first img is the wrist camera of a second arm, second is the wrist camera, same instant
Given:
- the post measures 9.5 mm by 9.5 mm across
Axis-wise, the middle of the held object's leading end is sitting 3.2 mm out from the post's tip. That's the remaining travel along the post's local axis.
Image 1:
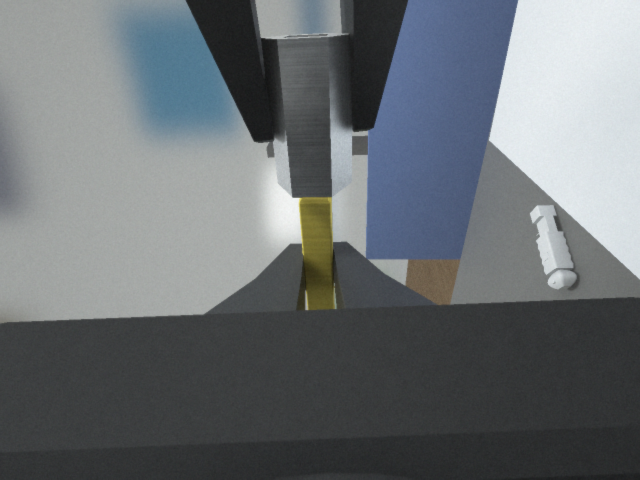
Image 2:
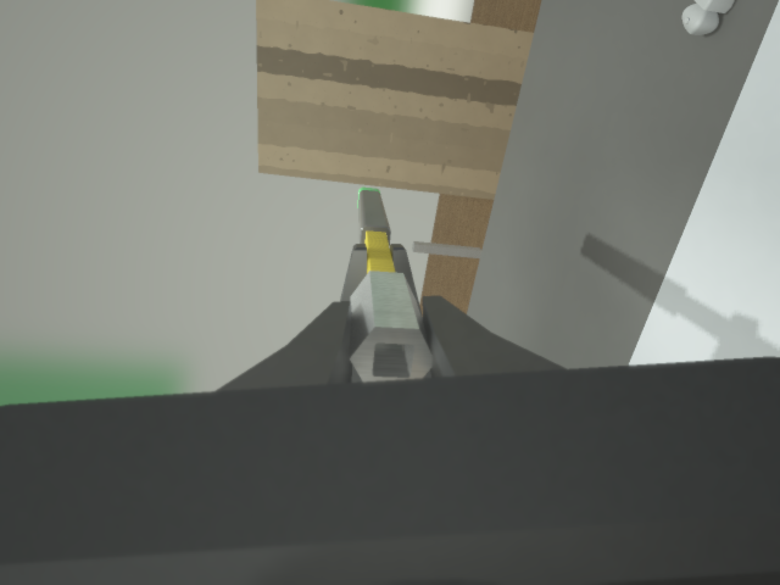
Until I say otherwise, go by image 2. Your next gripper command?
It's lined up and straight, so slide it straight on.
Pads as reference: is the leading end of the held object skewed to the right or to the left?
left
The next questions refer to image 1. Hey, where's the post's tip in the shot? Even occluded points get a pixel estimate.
(315, 193)
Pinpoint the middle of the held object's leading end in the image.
(314, 183)
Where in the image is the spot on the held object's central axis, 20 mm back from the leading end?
(310, 113)
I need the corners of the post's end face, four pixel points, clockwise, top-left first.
(303, 188), (329, 188), (328, 199), (300, 199)
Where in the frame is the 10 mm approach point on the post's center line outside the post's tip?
(313, 161)
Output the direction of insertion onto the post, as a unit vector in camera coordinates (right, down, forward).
[0.04, 0.84, 0.54]
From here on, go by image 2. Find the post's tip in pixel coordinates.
(383, 294)
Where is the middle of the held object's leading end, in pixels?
(383, 298)
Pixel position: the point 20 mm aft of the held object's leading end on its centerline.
(388, 327)
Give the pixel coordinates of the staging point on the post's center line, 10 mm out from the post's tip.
(385, 307)
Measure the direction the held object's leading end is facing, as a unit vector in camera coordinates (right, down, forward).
[-0.08, -0.41, 0.91]
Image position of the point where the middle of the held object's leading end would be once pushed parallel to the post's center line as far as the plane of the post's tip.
(383, 294)
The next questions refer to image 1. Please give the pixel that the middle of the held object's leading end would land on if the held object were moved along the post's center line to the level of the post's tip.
(315, 193)
